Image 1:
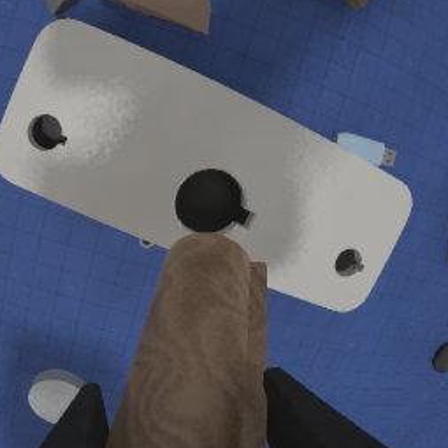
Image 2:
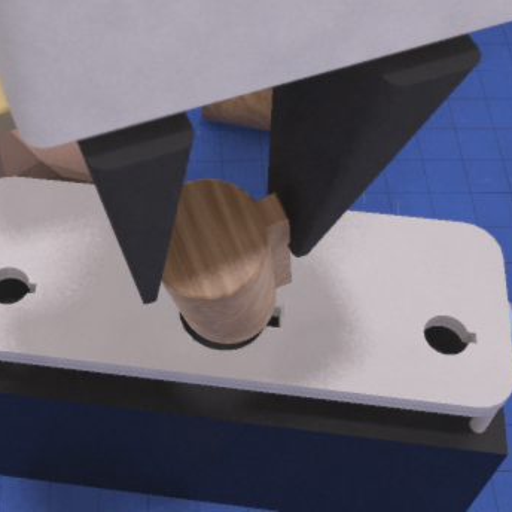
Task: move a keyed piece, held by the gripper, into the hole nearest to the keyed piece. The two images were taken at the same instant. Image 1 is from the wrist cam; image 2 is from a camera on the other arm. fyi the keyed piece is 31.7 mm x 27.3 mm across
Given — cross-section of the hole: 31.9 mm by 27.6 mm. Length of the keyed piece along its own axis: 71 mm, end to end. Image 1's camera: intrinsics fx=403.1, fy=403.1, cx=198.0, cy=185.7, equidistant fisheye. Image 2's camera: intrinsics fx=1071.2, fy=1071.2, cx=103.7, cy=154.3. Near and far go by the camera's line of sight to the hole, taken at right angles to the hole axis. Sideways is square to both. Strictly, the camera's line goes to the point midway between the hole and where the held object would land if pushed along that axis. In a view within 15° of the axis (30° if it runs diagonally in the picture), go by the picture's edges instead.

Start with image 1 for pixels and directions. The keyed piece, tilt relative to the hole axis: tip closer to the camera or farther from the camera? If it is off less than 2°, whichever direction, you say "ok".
closer

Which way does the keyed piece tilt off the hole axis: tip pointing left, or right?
right

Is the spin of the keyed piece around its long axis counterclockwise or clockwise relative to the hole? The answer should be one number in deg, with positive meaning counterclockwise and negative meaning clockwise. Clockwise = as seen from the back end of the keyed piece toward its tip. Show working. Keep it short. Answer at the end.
Across its tip, its midline runs from (160, 265) to (257, 270)
Matched to the hole, that would run from (163, 247) to (250, 286)
So it's rolled about 27° counterclockwise
=> 27

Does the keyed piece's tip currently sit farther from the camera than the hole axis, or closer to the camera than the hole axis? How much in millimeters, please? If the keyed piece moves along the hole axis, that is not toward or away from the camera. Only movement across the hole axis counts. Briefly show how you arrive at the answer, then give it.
Image 1: tip at (208, 267), hole at (210, 204)
Image 2: tip at (227, 295), hole at (223, 309)
Let g be the gap along the axis, d the offset away from image 1's camera, and s the offset to the right in image 1
s ≈ -11.0 mm
In image 1 it looks 15.9 mm out along the axis: 0.28 g + 0.95 d + 0.12 s = 15.9
In image 2 it looks 4.2 mm out along the axis: 0.5 g - 0.5 d + 0.71 s = 4.2
Solving: g = 32.6 mm, d = 8.5 mm
=> 8.5 mm farther

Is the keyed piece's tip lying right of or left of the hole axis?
left

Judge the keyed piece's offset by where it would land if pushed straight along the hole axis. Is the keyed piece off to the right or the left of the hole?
It's off to the left.
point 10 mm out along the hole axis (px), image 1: (215, 211)
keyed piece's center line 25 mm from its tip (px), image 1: (198, 325)
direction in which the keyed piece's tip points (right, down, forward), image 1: [0.13, -0.45, 0.89]
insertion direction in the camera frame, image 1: [-0.13, -0.19, 0.97]
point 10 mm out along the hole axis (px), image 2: (225, 293)
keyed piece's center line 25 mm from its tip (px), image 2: (221, 278)
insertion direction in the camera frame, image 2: [0.02, 0.61, 0.79]
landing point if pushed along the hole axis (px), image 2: (219, 349)
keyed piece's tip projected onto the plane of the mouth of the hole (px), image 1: (195, 236)

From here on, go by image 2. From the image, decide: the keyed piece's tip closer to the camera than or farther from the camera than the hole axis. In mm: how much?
13.8 mm closer

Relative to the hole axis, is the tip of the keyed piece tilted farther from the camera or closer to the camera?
farther

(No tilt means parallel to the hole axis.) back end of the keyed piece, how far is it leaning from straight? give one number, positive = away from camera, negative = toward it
-21°
